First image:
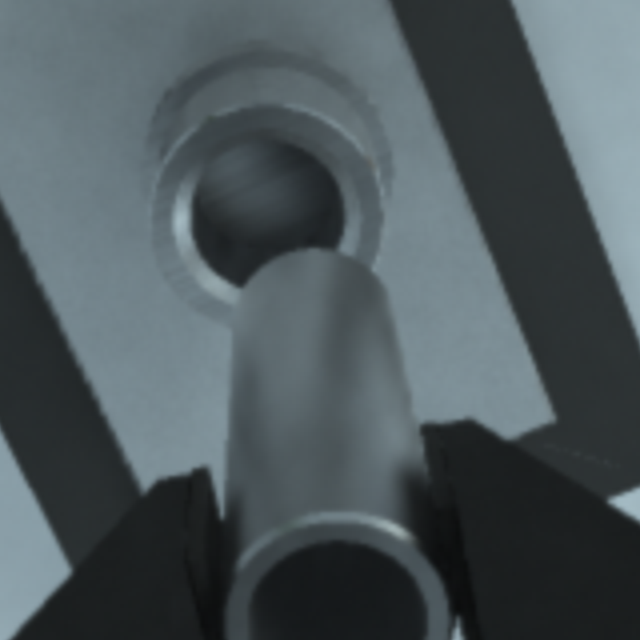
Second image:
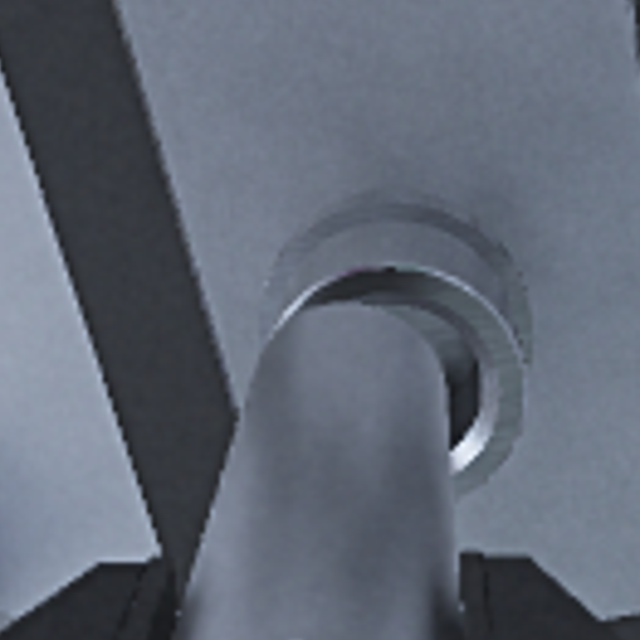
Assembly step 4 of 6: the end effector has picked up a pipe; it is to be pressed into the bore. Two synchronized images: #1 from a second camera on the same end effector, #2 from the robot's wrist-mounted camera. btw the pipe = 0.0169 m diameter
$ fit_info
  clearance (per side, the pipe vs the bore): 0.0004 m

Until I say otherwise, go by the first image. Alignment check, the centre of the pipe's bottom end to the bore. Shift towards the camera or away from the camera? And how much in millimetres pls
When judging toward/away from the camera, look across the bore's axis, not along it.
towards, 6 mm
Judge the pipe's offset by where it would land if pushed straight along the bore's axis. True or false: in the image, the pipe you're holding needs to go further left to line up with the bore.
True
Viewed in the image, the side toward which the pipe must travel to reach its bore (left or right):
Left
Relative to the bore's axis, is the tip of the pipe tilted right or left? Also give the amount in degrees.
0°
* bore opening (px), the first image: (267, 221)
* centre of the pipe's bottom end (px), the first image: (314, 328)
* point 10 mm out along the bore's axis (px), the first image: (267, 245)
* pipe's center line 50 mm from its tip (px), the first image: (329, 520)
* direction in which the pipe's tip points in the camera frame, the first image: [0.01, -0.37, 0.93]
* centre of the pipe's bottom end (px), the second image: (350, 396)
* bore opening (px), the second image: (396, 393)
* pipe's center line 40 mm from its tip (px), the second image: (329, 575)
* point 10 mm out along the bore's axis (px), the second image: (395, 424)
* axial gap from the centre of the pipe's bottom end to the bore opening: 22 mm
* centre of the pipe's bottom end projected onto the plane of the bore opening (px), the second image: (357, 332)
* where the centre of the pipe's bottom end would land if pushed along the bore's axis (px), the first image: (309, 269)
